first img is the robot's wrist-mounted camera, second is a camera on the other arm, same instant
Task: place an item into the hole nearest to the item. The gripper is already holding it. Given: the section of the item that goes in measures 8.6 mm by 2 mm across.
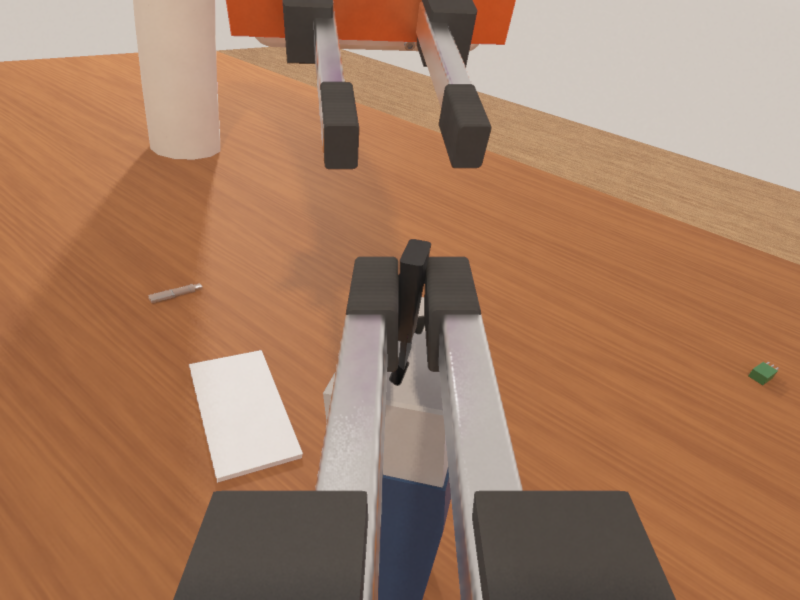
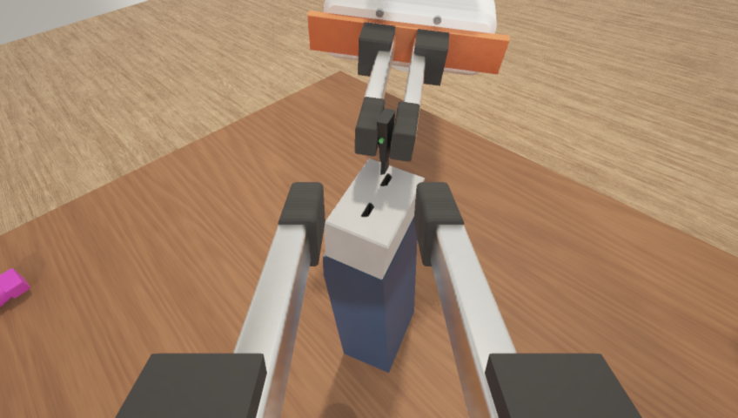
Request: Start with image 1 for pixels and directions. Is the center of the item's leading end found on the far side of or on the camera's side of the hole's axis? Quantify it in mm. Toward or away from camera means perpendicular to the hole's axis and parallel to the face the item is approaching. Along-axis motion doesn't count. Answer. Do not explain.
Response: 1 mm to the camera's side
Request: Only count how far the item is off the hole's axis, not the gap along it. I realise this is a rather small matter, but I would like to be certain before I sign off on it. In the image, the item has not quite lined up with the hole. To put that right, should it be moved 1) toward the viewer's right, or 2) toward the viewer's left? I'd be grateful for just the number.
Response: 2
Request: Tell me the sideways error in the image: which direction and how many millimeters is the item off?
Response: Right, 1 mm
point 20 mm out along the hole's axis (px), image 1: [397, 310]
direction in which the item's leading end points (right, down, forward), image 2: [0.03, 0.68, 0.74]
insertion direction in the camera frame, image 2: [-0.06, 0.64, 0.77]
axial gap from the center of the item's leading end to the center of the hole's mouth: 6 mm
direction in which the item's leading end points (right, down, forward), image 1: [-0.08, 0.82, 0.57]
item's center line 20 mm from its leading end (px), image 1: [411, 295]
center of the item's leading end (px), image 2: [385, 170]
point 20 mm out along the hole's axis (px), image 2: [391, 150]
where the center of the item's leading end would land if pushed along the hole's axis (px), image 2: [384, 178]
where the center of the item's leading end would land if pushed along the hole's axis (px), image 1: [404, 375]
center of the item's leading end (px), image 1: [404, 358]
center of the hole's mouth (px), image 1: [398, 372]
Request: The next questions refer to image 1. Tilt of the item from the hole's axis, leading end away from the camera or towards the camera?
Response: away
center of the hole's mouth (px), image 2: [386, 180]
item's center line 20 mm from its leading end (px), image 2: [385, 137]
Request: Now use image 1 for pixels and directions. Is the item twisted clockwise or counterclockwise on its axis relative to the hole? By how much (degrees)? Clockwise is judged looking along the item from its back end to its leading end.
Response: 2° counterclockwise
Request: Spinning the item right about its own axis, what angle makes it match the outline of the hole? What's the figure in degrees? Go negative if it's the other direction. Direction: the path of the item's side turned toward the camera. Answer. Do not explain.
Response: -2
